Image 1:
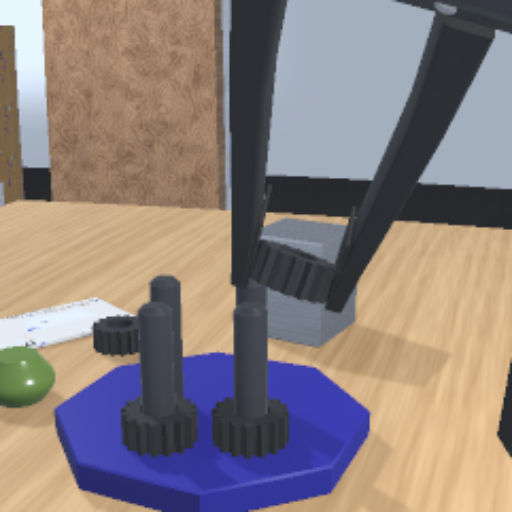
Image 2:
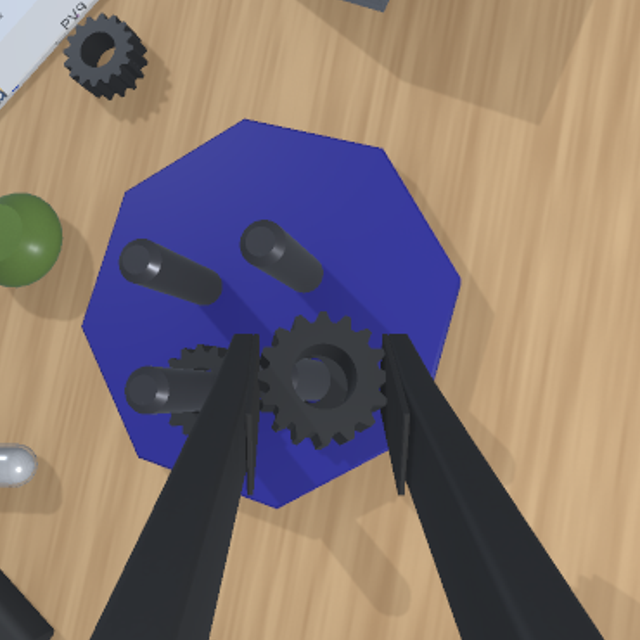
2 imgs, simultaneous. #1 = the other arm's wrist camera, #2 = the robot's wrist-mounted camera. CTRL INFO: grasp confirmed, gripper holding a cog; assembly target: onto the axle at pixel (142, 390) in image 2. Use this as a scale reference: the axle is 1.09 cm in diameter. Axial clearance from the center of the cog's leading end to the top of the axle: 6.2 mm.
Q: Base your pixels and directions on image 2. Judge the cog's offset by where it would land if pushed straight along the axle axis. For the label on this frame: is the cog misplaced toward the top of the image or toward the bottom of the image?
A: Top
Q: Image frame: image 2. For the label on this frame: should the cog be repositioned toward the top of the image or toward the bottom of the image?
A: Bottom
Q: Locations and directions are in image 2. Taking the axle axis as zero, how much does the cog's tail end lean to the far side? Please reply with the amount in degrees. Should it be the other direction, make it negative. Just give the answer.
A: -18
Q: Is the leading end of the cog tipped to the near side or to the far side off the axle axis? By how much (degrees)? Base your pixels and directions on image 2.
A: 18° to the far side
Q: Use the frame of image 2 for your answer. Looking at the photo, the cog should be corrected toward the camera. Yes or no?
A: No
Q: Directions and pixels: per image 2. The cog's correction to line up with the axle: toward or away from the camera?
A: Away
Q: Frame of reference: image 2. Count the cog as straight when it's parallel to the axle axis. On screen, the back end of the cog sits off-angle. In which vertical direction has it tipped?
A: Up
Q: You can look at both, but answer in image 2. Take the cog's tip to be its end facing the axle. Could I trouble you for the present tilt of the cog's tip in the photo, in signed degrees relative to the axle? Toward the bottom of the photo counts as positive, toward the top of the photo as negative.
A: +9°
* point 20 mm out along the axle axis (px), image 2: x=99, y=389
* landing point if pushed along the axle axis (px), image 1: x=286, y=308
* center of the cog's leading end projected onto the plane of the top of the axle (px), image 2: x=323, y=385
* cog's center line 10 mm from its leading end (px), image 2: x=323, y=377
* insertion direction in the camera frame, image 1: [0.03, 0.95, 0.30]
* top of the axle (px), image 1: x=154, y=304
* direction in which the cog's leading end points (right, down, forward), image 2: [-0.09, 0.30, 0.95]
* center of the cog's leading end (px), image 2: x=317, y=385
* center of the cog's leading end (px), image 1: x=286, y=288
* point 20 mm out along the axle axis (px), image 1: x=151, y=243
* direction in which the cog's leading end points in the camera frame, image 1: [-0.31, 0.93, 0.20]
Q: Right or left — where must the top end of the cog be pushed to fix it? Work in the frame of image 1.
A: It must be pushed to the left.
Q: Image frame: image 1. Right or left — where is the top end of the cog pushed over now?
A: It is pushed over to the right.
